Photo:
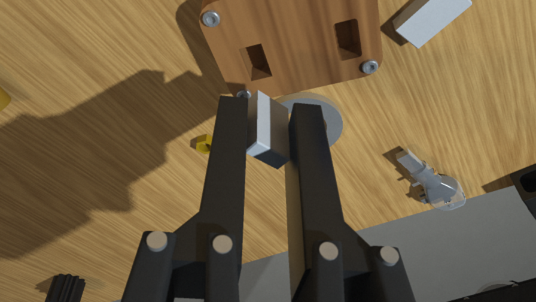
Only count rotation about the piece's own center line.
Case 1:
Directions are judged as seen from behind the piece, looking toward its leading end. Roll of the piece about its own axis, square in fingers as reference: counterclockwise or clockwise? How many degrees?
Clockwise, 31°
